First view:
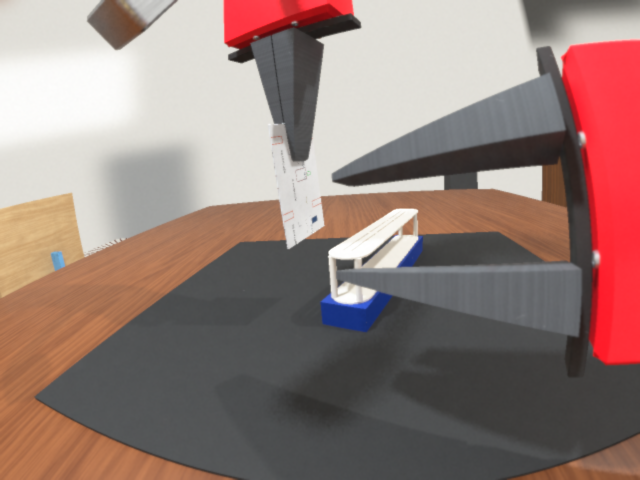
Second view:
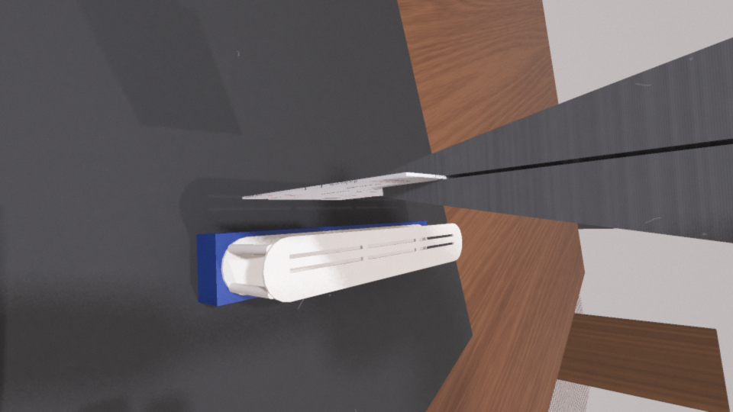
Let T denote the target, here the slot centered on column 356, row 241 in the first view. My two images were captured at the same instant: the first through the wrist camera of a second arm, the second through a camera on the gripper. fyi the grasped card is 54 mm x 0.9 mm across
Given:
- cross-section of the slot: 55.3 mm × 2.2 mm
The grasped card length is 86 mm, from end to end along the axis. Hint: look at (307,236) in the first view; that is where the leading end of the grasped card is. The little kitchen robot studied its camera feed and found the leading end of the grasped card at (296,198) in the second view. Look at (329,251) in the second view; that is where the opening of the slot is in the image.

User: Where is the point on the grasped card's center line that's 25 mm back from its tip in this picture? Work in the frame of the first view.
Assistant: (303,204)
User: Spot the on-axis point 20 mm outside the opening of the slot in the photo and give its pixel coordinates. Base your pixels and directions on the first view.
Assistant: (355,216)
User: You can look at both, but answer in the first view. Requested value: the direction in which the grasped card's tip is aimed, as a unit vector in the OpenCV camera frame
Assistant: [0.13, 0.94, 0.32]
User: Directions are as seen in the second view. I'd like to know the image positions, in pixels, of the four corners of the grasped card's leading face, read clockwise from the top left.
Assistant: (245,197), (338,198), (338,199), (245,199)
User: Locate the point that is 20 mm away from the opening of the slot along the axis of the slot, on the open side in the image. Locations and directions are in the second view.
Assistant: (358,252)
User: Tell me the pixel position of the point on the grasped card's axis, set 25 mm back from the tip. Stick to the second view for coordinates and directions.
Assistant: (331,194)
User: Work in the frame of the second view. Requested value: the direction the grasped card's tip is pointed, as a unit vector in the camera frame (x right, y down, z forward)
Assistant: [-0.71, 0.06, 0.70]
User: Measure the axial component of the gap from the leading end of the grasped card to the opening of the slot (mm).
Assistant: 10.1 mm
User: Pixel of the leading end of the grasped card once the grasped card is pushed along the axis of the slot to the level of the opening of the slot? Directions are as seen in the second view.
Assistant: (282,199)
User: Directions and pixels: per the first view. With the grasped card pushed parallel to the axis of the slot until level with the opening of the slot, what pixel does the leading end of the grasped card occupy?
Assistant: (308,249)
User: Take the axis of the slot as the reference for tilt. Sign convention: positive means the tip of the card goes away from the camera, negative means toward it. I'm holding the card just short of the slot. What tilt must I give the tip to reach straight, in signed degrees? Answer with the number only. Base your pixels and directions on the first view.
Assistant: -5
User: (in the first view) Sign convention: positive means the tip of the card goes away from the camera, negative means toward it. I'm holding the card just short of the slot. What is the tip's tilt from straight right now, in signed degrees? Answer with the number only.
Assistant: 5
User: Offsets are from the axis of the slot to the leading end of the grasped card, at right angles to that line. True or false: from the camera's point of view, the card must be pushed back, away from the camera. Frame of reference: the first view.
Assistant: True
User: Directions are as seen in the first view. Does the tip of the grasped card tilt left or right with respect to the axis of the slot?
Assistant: right
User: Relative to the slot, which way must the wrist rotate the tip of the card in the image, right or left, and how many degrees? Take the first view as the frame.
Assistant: Left, 3 degrees
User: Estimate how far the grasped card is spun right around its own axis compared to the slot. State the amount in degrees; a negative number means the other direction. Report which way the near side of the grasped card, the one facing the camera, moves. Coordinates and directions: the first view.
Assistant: 0
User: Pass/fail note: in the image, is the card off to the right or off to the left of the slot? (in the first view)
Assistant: Off to the left
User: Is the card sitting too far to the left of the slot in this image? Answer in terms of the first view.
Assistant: Yes
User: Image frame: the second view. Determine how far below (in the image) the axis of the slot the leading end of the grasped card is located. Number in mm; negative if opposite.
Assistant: -26.8
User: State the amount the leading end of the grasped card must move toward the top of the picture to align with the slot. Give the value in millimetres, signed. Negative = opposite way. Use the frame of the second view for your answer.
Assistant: -26.8
